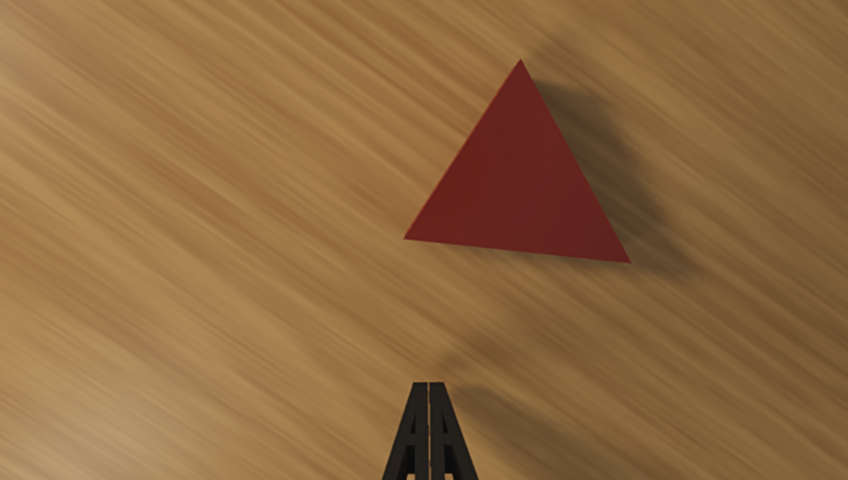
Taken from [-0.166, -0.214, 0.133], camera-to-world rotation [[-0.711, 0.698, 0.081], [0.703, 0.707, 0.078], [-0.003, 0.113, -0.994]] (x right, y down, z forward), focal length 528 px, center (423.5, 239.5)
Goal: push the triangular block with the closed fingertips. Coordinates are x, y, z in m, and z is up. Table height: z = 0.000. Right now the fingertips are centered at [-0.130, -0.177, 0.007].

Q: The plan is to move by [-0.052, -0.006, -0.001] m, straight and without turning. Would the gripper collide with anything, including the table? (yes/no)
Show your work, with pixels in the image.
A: Path of the gripper's tip: [428, 388] to [564, 223]
Height above the table: 0.007 m to 0.006 m
After 0.042 m, a finger hits the triangular block at [554, 249].
Answer: yes
